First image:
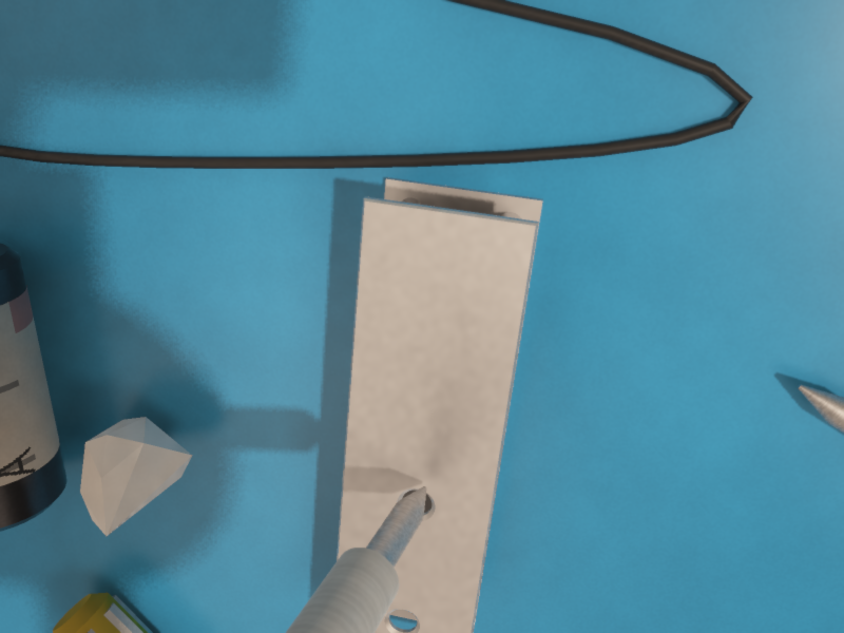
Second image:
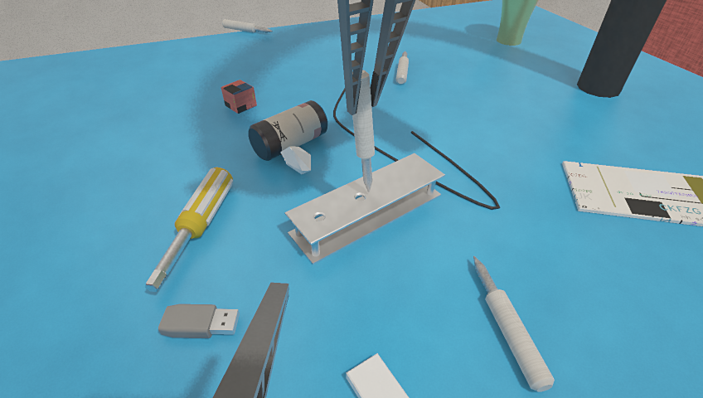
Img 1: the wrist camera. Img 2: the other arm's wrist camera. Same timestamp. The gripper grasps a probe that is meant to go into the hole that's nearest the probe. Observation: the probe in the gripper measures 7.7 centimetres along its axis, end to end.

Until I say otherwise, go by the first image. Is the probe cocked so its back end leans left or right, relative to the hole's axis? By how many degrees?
9° left
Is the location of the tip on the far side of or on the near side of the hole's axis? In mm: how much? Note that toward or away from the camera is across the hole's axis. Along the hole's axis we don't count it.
6.0 mm to the near side
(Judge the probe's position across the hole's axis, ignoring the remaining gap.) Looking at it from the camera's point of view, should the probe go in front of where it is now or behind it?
behind
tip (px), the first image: (424, 488)
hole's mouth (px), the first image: (416, 505)
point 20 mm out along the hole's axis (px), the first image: (394, 569)
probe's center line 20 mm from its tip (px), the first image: (385, 548)
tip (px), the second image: (368, 192)
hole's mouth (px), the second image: (360, 196)
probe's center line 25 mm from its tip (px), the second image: (365, 157)
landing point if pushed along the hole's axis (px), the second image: (368, 194)
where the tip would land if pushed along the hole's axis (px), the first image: (426, 482)
